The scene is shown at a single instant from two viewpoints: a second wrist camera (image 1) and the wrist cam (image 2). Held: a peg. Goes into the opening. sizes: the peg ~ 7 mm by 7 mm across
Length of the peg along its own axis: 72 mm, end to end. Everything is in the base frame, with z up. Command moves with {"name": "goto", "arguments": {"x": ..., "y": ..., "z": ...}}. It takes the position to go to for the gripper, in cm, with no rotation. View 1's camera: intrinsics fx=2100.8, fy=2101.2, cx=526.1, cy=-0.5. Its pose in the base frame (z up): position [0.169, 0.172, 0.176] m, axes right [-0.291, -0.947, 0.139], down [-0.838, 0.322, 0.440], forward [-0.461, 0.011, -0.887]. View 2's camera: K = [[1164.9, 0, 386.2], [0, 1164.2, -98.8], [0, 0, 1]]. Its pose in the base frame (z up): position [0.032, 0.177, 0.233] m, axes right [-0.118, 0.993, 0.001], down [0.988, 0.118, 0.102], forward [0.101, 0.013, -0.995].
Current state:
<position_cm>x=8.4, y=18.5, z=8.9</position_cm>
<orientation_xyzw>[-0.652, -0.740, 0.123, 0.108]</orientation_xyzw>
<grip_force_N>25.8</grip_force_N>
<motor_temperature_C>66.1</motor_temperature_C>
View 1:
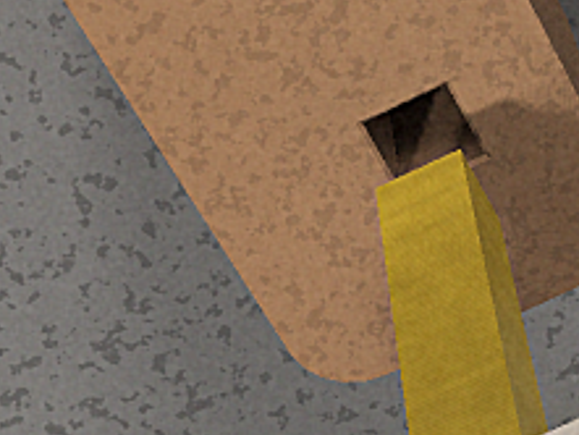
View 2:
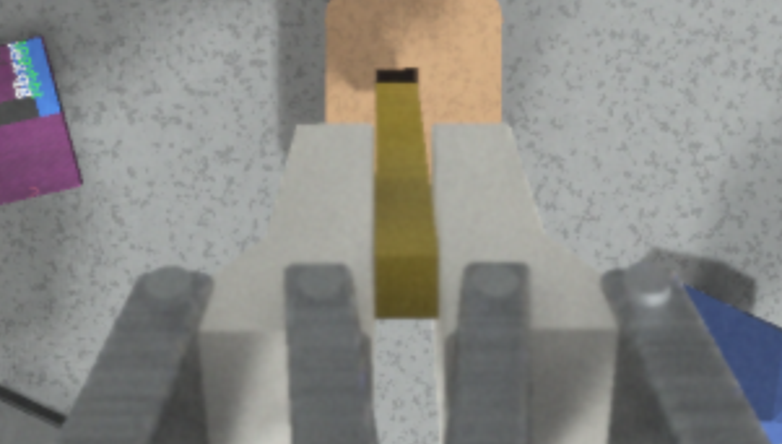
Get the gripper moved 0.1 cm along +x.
{"name": "goto", "arguments": {"x": 8.5, "y": 18.5, "z": 8.9}}

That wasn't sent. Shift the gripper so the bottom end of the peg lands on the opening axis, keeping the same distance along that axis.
{"name": "goto", "arguments": {"x": 8.4, "y": 18.5, "z": 8.9}}
